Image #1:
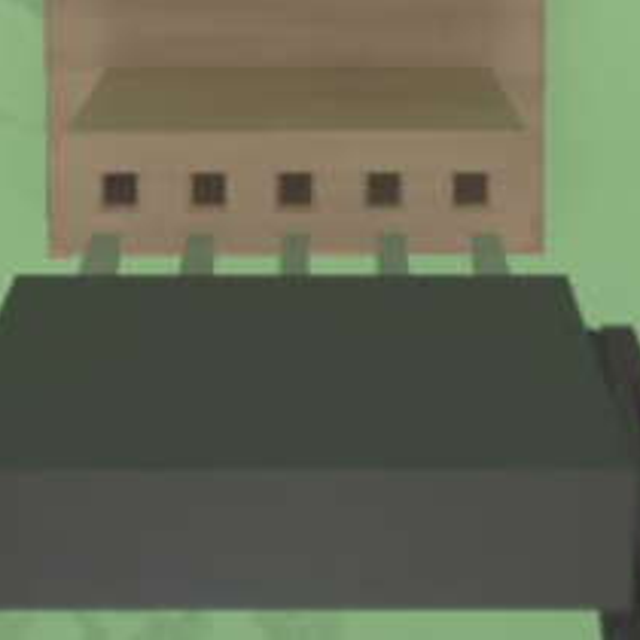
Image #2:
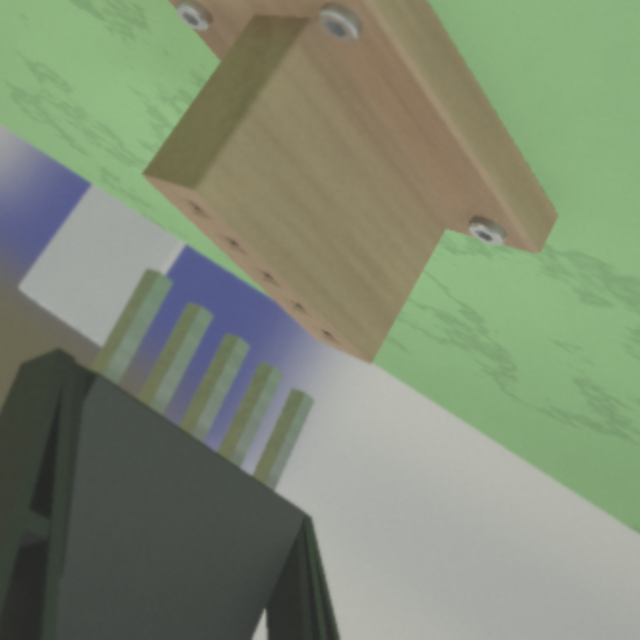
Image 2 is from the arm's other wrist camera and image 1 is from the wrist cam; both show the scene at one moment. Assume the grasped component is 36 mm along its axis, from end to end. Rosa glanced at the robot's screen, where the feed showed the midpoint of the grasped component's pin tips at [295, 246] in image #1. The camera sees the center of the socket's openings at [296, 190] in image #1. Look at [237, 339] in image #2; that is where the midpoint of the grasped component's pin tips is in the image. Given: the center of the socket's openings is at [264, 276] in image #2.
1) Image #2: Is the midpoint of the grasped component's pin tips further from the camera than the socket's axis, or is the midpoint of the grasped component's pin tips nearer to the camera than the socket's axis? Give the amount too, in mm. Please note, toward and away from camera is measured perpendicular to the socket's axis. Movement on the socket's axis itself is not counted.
Nearer, 1 mm

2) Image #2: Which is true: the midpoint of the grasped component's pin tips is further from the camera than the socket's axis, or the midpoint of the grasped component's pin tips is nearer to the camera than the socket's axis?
Nearer

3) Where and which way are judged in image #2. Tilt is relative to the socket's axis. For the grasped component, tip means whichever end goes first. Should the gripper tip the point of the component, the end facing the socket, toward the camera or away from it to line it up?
Toward the camera

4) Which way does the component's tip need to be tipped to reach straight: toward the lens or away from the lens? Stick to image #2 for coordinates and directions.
Toward the lens, by 4°.

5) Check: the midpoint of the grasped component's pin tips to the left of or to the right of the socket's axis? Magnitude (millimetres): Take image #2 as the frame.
Right, 1 mm

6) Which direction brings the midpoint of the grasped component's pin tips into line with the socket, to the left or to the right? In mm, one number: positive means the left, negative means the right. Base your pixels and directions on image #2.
1

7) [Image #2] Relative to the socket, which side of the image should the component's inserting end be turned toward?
Right
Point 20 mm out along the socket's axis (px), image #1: [292, 275]
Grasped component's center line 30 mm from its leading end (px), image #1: [284, 474]
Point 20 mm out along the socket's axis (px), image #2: [178, 415]
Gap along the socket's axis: 9 mm
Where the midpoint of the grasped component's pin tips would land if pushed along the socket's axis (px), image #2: [274, 280]
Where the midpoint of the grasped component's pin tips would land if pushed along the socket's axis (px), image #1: [297, 211]

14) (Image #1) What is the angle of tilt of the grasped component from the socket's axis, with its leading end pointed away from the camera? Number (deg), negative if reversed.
-7

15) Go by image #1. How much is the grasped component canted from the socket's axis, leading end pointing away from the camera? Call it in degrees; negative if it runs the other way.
-7
